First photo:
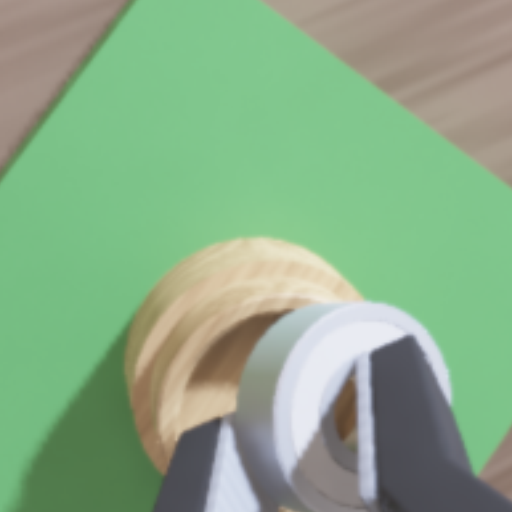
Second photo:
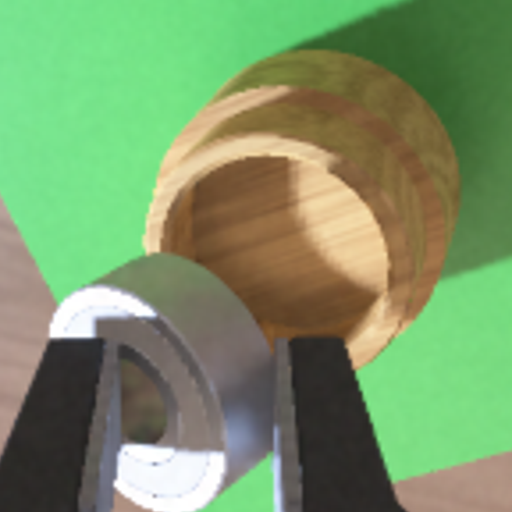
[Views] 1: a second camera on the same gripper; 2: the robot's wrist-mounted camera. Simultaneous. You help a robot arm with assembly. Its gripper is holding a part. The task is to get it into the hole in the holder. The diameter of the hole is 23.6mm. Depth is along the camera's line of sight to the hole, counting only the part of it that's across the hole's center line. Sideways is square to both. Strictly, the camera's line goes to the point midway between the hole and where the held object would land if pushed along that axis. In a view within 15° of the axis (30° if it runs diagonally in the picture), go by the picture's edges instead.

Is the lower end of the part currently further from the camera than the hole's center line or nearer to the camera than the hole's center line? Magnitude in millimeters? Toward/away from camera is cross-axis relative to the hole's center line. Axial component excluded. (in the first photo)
Nearer, 3.7 mm
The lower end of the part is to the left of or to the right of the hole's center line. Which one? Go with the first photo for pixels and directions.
Right
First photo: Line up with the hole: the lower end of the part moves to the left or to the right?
Left
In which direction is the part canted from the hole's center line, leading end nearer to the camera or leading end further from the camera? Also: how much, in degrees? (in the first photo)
Further, 1°
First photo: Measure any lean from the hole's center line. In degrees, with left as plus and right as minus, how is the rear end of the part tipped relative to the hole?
-24°
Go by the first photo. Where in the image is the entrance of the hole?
(279, 410)
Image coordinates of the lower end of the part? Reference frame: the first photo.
(327, 407)
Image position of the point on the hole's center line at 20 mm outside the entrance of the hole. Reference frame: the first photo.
(317, 477)
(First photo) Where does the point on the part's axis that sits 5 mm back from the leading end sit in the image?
(353, 410)
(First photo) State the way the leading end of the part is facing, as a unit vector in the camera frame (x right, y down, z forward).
[-0.62, 0.12, 0.77]
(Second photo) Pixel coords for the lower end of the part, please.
(190, 363)
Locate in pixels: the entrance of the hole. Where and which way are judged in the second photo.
(275, 263)
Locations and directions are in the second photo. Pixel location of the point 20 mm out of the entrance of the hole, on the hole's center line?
(219, 362)
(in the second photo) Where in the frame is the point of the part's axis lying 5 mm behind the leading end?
(153, 388)
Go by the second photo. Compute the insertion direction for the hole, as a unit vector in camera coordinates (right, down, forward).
[0.22, -0.29, 0.93]
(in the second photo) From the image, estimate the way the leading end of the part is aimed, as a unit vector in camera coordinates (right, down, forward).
[0.60, -0.27, 0.75]
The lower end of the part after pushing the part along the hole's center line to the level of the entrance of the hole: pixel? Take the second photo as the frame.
(234, 291)
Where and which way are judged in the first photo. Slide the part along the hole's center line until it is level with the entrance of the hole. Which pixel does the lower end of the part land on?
(298, 365)
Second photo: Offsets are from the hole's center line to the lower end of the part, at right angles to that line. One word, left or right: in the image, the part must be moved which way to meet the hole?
right
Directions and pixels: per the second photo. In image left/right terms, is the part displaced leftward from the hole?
Yes
